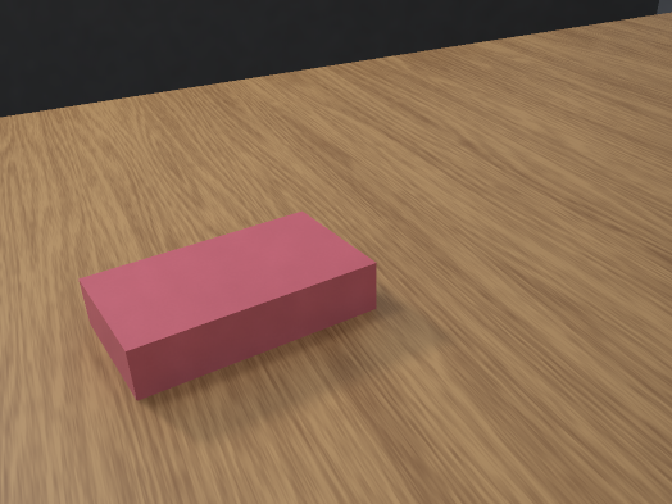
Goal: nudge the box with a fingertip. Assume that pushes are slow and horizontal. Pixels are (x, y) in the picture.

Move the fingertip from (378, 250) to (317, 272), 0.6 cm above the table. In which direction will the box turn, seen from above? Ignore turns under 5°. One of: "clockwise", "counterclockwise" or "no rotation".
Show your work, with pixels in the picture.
In the picture, it goes mostly left.
The center of mass is at (230, 294). Projected to the push's height, it's at (231, 304).
The push's line passes through the center of mass.
Pushing left, through the center of mass, slides it with almost no turn.
Answer: no rotation
